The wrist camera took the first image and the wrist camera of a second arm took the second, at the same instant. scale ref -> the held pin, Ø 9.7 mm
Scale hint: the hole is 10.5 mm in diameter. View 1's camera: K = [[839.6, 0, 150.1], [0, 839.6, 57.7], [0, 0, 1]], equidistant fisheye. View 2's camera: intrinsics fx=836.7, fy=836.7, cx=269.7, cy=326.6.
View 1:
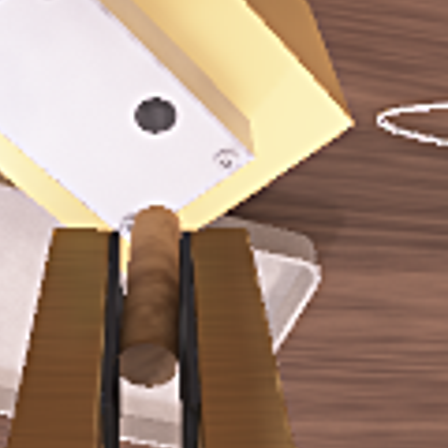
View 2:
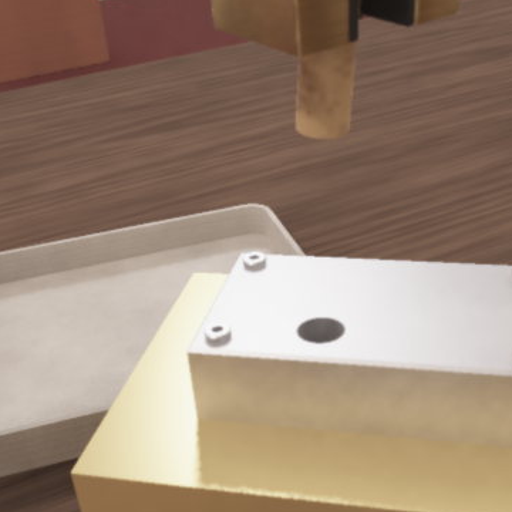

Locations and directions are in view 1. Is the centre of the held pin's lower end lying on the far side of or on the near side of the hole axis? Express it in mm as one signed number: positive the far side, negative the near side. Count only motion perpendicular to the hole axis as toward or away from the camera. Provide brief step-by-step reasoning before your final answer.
View 1: leading end at (156, 225), hole at (155, 115)
View 2: leading end at (322, 127), hole at (320, 330)
Let g be the gap along the axis, d the offset away from view 1's camera, and s the offset to the right in view 1
s ≈ 0.0 mm
In view 1 it looks 21.6 mm out along the axis: 0.54 g + 0.84 d = 21.6
In view 2 it looks 36.3 mm out along the axis: 0.84 g + 0.43 d - 0.33 s = 36.3
Solving: g = 44.8 mm, d = -3.1 mm
Answer: -3.1

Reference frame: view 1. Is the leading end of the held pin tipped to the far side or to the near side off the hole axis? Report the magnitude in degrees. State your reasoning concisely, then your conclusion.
If it were straight, the held pin would be seen about 40° from end-on
It's seen about 34° from end-on
Its back end leans 40 - 34 = 6° to the near side, so its leading end points to the far side
Answer: 6° to the far side

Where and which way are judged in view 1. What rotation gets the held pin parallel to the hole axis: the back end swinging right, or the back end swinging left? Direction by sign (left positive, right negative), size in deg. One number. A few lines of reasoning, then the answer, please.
Leading end at (156, 225)
30 mm back along its center line: (150, 325)
If it were straight, that would be at (157, 339)
The difference has a component of 7.6 px left
At about 5.98 px/mm, that's 7.6 / 5.98 = 1.3 mm
Its back end leans asin(1.3 / 30) = 2° that way, so its leading end points right
Answer: -2

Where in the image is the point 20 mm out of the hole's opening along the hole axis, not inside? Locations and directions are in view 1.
(156, 164)

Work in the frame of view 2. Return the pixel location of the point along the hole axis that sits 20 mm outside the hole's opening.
(316, 245)

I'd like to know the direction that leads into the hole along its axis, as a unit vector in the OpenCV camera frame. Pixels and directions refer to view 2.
[0.07, 0.84, 0.54]

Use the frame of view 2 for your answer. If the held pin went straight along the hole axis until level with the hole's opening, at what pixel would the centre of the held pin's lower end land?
(331, 336)

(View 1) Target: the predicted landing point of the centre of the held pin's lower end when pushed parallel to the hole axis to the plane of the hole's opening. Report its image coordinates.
(155, 103)
